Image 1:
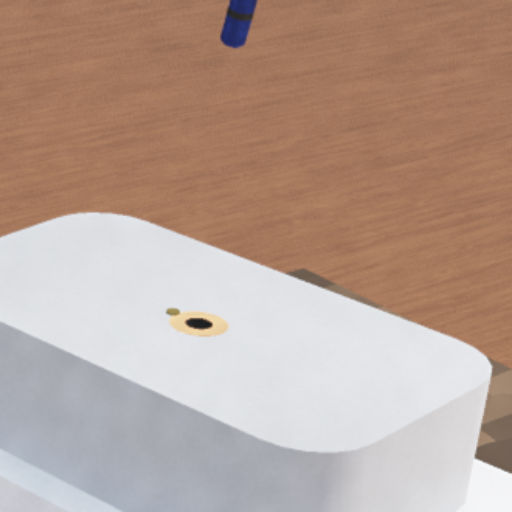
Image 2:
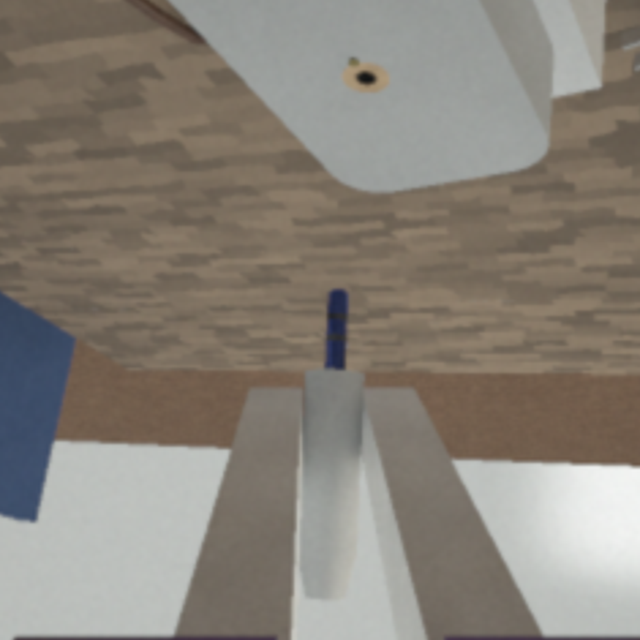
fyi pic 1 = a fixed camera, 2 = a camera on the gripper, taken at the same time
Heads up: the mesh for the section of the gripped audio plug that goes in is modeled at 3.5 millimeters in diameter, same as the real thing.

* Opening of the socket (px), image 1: (198, 323)
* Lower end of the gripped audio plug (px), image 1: (231, 43)
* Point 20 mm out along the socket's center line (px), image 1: (214, 194)
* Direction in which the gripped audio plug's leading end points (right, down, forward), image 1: [-0.16, 0.79, 0.59]
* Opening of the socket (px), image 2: (366, 78)
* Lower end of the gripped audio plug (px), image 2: (338, 290)
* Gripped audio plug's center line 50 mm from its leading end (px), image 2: (324, 595)
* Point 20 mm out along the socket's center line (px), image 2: (353, 176)
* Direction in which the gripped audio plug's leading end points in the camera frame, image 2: [0.05, -0.99, 0.10]
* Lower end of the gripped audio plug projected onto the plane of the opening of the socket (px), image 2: (366, 77)
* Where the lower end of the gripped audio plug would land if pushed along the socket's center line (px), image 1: (198, 323)

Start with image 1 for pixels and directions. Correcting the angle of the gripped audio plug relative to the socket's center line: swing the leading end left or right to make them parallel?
Right

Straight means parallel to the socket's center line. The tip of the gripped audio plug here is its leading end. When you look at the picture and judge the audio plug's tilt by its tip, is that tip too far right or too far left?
The tip is too far left.

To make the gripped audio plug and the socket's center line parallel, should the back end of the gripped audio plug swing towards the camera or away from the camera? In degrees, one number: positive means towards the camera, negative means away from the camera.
-8
